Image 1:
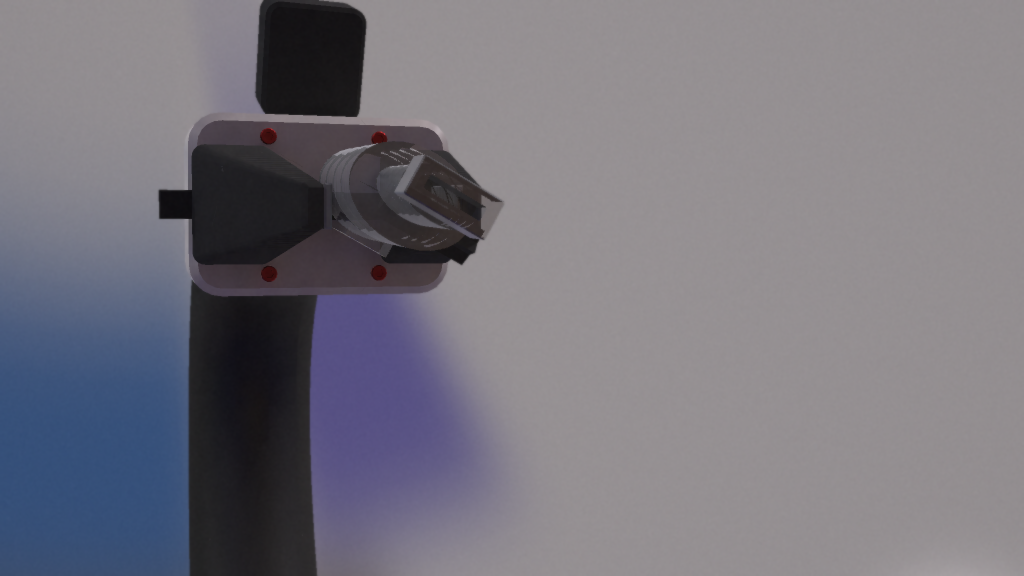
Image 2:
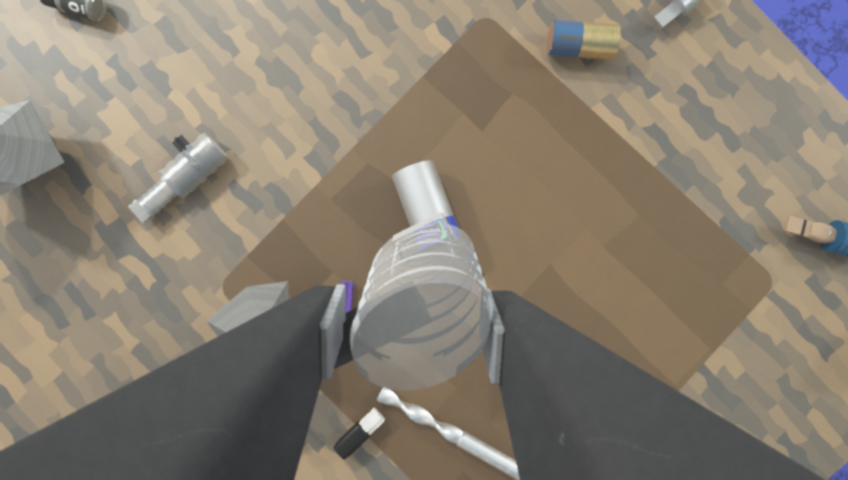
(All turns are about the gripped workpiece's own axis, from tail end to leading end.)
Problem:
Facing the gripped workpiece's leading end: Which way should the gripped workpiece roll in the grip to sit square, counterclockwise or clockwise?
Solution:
Counterclockwise

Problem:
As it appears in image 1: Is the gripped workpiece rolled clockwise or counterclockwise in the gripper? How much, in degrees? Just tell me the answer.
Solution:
Clockwise, 29°

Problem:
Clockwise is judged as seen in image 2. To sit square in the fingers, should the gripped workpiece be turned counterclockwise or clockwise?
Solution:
Clockwise

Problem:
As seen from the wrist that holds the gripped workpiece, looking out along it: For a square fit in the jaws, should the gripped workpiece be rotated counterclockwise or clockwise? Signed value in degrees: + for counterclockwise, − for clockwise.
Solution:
-29
